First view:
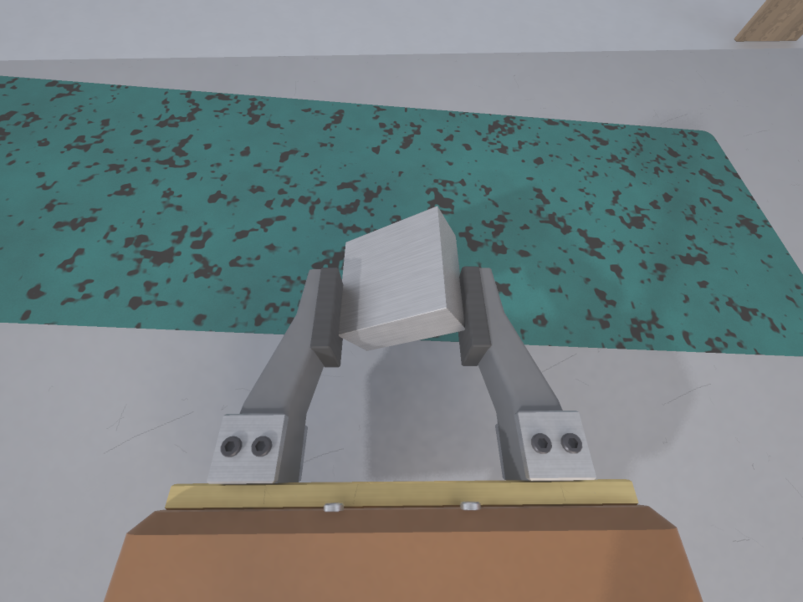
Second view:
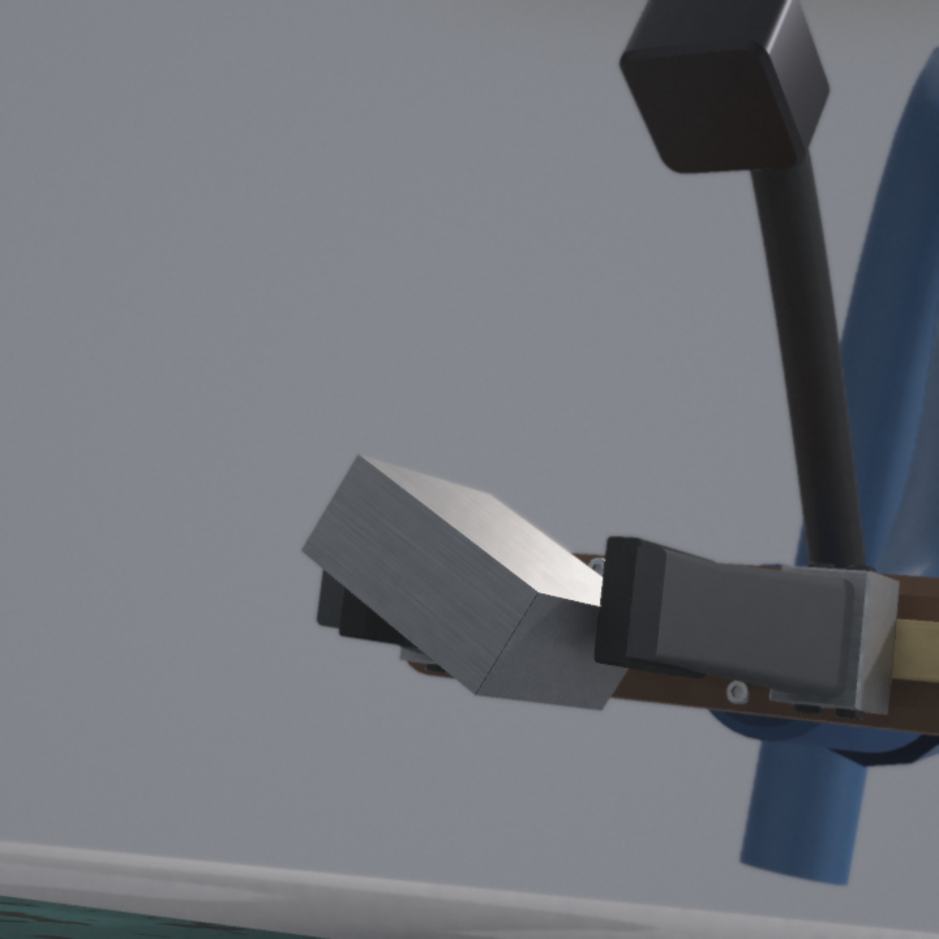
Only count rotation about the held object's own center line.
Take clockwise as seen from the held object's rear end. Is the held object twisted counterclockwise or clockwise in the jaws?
Counterclockwise

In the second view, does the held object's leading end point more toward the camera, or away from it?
Toward

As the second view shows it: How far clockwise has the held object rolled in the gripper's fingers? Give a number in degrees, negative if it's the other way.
+28.8
